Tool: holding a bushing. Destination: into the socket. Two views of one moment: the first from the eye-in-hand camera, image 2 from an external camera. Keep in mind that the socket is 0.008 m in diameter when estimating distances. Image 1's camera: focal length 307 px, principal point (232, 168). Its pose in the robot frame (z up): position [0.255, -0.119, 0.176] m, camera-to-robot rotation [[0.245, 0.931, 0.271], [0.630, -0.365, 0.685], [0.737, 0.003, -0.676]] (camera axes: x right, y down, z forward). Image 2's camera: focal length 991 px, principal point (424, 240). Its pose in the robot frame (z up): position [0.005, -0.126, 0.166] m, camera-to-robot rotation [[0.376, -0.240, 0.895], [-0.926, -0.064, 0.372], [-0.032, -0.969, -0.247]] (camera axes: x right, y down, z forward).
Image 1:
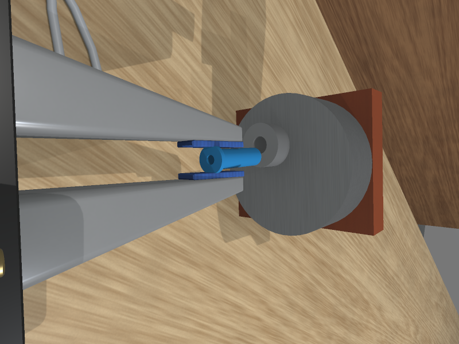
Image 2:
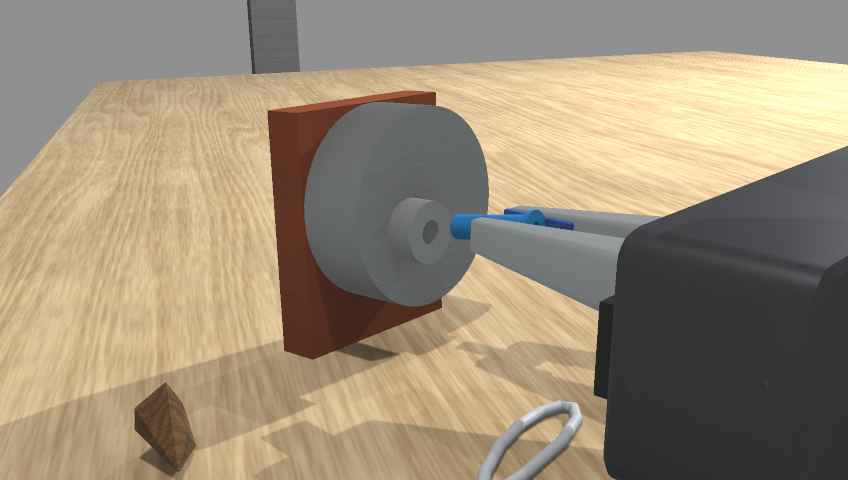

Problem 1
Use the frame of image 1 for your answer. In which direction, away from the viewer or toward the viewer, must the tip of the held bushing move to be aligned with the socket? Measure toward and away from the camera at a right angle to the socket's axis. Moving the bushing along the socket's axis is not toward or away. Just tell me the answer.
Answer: Away
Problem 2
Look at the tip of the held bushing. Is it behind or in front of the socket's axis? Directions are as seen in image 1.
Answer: In front
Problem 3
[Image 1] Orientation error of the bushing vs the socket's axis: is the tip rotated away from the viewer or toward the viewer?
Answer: Away
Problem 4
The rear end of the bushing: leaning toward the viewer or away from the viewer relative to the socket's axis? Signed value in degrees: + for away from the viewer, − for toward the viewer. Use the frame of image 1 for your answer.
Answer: -7
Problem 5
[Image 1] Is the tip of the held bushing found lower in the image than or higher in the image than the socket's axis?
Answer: Lower
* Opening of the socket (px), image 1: (259, 145)
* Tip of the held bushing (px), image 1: (253, 156)
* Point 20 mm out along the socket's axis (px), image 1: (229, 144)
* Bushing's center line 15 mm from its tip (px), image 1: (233, 158)
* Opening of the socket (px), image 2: (430, 232)
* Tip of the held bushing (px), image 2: (457, 226)
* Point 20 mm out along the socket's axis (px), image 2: (481, 241)
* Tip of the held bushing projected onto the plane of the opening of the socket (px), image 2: (441, 224)
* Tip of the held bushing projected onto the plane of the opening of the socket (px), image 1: (262, 156)
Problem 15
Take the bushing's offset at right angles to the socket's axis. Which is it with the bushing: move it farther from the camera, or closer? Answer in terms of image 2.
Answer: Move it closer to the camera, 4 mm.
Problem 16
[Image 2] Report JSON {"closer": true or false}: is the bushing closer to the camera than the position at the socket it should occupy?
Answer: {"closer": false}
